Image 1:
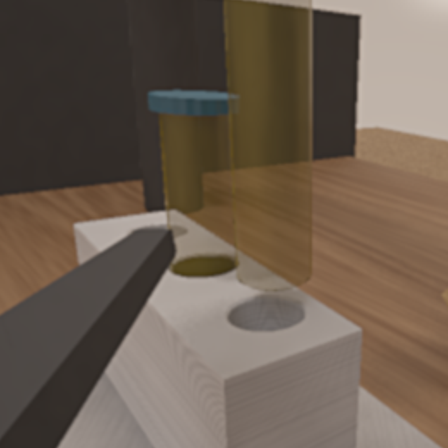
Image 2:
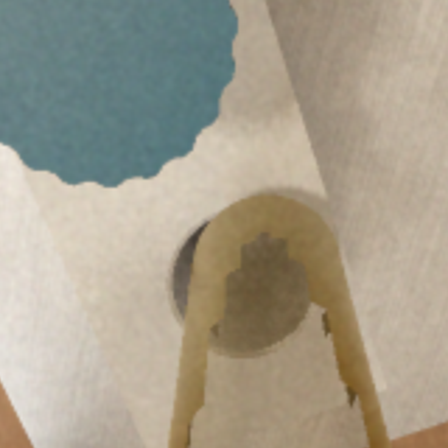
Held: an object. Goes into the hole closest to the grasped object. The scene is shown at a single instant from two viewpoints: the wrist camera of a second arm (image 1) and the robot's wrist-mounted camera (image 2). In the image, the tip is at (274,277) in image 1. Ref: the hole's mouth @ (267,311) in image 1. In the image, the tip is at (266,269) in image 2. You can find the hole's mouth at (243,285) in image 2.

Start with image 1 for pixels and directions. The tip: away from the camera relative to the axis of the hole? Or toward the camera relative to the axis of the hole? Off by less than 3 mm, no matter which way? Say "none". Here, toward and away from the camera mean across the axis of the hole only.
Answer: away
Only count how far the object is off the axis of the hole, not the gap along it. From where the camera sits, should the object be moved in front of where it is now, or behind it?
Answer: in front
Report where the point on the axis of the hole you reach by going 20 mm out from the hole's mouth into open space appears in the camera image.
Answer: (266,259)
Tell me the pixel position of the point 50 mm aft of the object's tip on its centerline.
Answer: (271,138)
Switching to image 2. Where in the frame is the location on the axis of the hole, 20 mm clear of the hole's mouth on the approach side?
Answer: (244,320)
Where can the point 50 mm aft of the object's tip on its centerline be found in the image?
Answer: (272,372)
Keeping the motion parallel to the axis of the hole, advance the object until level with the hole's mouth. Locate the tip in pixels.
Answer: (264,252)
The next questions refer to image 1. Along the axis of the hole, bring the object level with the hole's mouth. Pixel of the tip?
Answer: (275,303)
